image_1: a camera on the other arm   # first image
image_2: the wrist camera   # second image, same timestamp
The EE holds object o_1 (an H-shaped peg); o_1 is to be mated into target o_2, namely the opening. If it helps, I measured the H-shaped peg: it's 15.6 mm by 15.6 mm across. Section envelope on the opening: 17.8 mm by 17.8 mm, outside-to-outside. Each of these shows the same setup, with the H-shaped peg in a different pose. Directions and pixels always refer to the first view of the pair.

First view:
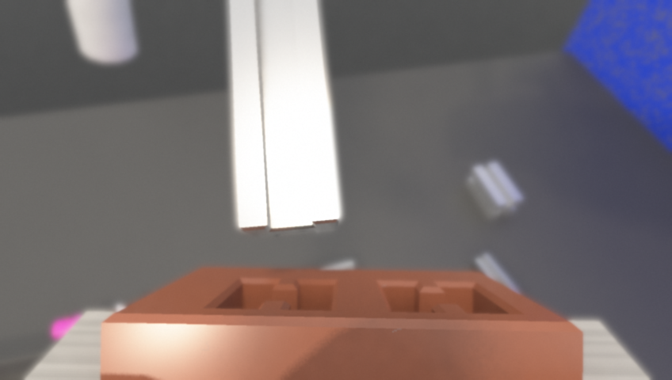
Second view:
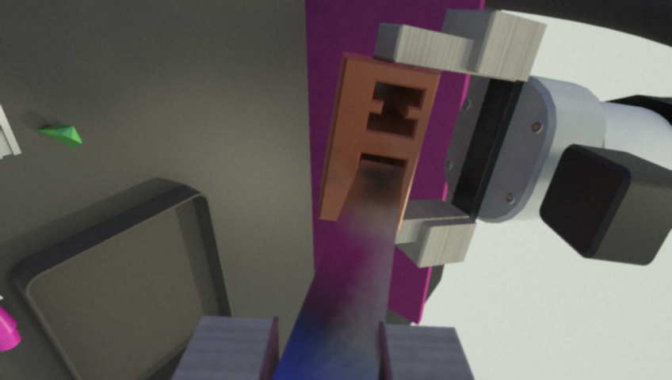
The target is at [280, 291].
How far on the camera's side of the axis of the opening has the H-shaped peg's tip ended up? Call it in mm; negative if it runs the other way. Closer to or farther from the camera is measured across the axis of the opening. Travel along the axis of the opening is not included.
-1.1
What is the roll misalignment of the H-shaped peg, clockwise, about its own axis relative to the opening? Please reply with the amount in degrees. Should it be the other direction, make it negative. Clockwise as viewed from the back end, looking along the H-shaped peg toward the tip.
-2
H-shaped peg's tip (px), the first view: [294, 231]
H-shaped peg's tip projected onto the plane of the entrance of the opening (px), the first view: [293, 289]

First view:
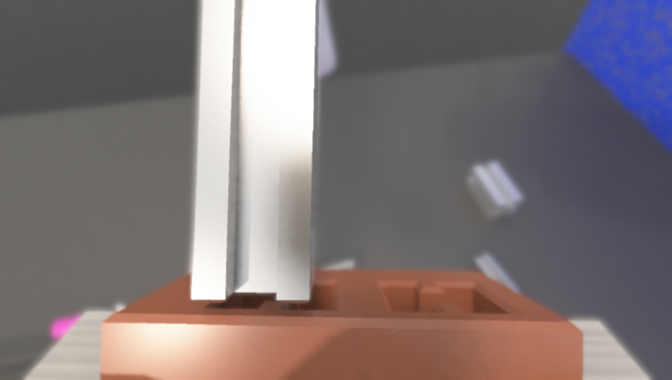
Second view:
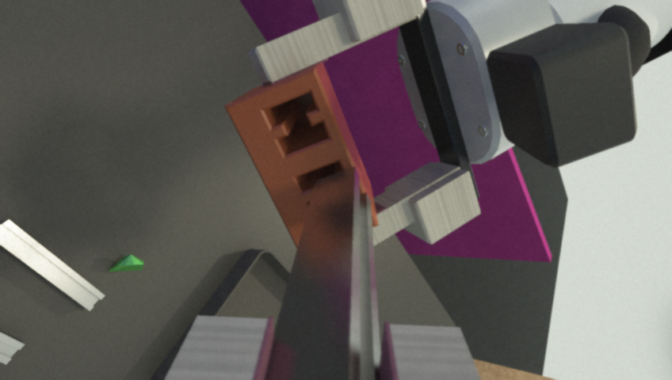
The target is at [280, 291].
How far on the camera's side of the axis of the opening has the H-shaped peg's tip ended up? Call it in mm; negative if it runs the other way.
6.1
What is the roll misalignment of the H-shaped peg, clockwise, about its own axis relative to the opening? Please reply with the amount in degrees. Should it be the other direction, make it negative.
-2
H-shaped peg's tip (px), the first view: [261, 291]
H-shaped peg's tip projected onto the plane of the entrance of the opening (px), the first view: [261, 302]

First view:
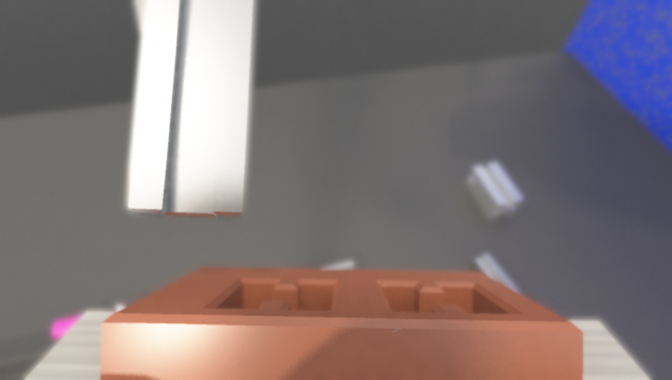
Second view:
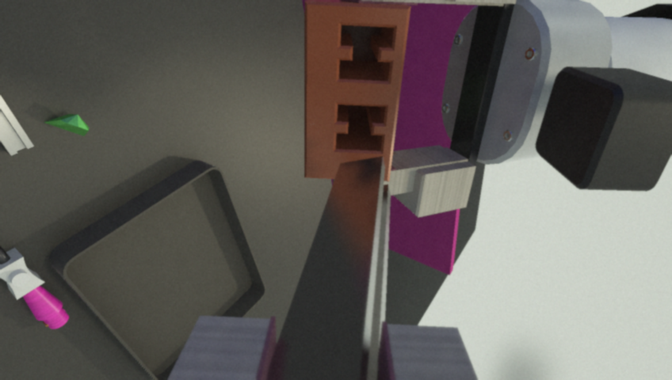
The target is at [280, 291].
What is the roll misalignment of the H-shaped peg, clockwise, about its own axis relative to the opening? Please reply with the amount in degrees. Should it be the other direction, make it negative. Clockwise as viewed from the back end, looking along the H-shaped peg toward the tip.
-16
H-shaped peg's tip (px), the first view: [192, 217]
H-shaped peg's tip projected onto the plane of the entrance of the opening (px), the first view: [190, 294]

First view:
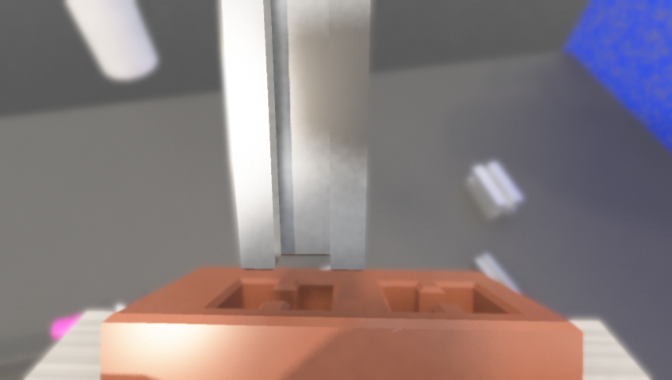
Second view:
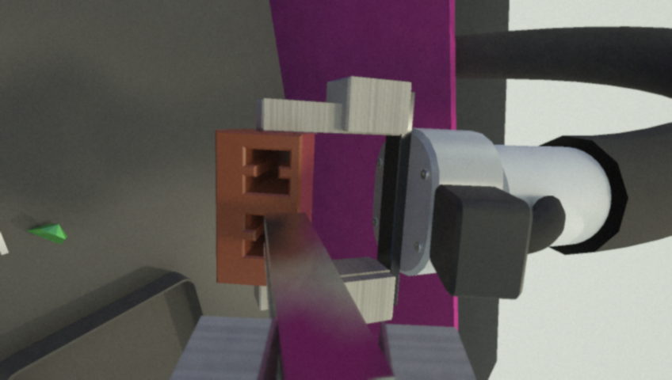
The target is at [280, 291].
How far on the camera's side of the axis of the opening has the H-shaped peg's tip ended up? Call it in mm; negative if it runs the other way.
10.1
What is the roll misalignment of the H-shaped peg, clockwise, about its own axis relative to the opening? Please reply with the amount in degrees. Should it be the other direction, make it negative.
0
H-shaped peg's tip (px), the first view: [308, 247]
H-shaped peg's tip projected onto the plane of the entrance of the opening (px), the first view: [307, 309]

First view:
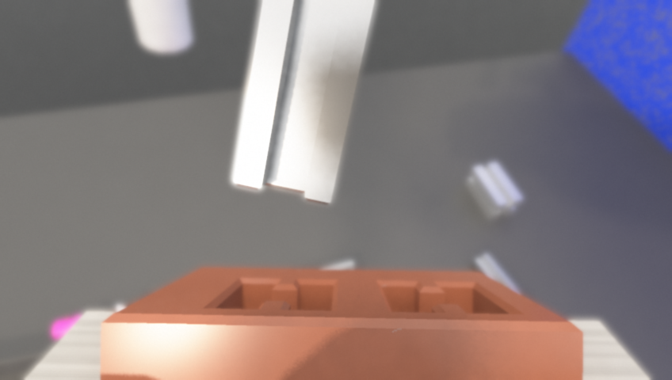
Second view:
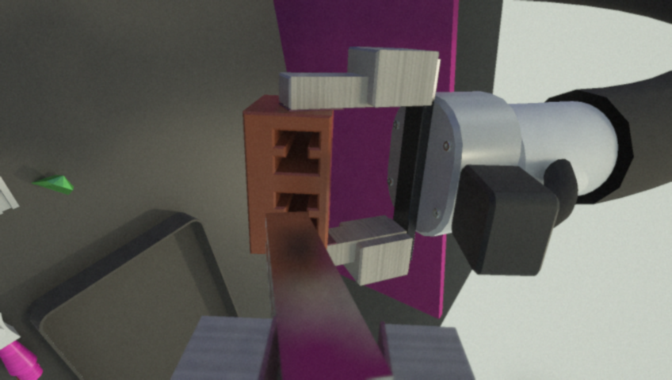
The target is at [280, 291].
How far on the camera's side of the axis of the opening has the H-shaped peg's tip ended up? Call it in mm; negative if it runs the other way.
-1.8
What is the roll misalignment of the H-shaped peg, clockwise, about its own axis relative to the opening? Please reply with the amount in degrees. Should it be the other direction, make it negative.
0
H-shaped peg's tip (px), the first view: [289, 186]
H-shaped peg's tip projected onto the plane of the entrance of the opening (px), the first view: [288, 289]

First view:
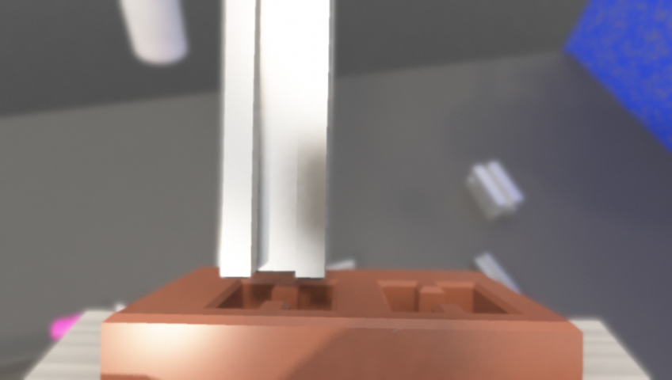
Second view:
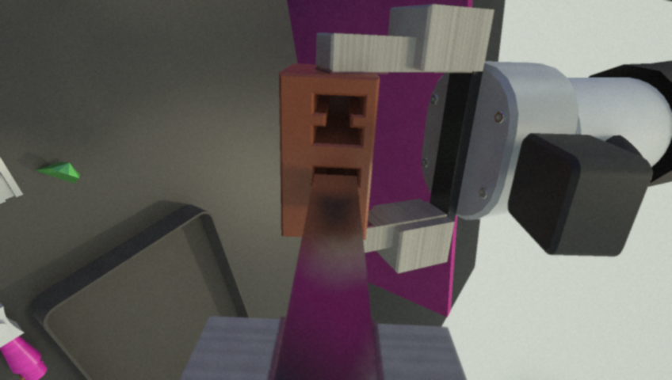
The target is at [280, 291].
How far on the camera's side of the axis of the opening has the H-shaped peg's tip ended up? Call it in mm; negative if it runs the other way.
0.0
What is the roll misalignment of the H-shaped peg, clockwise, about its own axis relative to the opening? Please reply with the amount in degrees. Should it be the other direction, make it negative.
0
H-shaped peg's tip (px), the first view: [281, 269]
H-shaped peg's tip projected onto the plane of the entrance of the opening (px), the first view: [280, 291]
